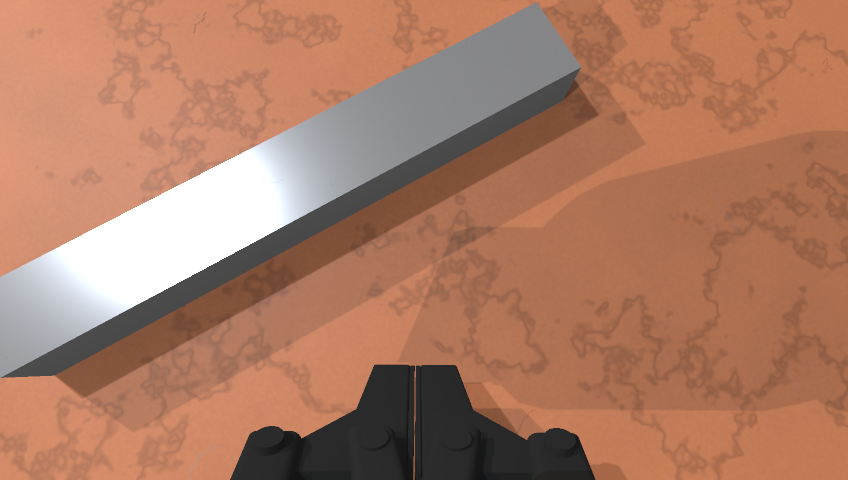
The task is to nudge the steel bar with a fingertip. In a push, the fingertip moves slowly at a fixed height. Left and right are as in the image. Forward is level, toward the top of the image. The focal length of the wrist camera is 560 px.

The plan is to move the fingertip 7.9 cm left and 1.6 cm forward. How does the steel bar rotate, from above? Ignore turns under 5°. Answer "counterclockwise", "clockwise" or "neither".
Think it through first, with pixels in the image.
The push goes from (415, 389) to (4, 305).
In the image, it goes mostly left.
The center of mass is at (298, 186).
The push's line passes below the center of mass.
Pushing left, below the center of mass, turns it clockwise.
Answer: clockwise

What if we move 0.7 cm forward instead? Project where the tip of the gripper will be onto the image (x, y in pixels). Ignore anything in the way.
(415, 349)
